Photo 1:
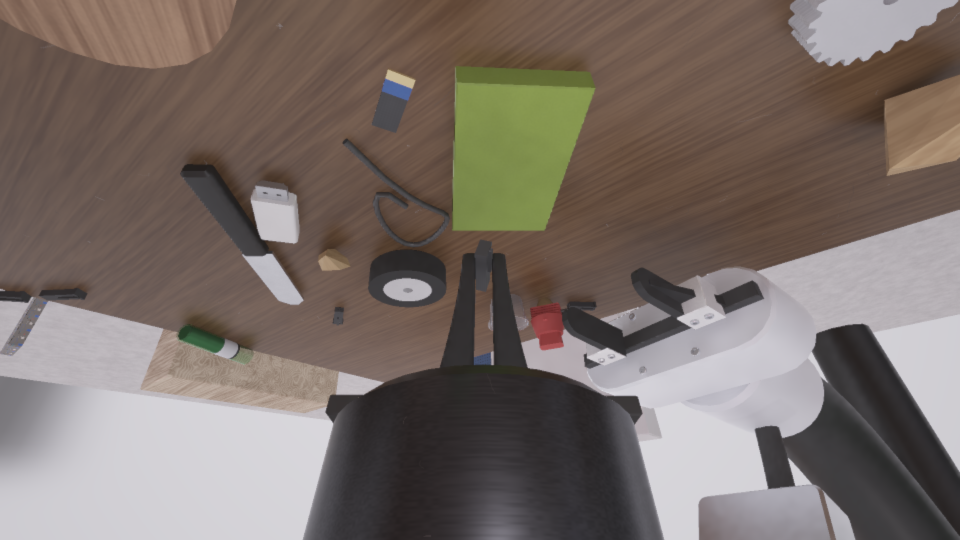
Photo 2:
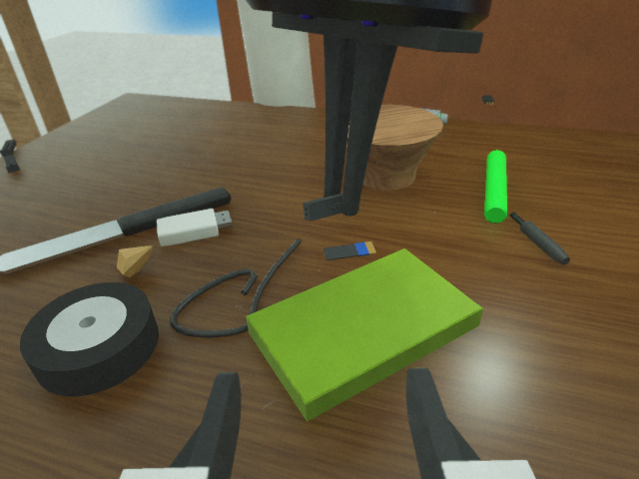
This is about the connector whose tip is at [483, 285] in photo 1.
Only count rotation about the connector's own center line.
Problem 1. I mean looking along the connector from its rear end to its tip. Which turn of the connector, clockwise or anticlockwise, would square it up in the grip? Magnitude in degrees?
Anticlockwise, 15°
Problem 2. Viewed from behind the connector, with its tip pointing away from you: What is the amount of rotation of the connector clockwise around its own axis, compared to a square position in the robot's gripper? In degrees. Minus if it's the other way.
15
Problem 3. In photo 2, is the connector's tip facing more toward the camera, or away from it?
Toward
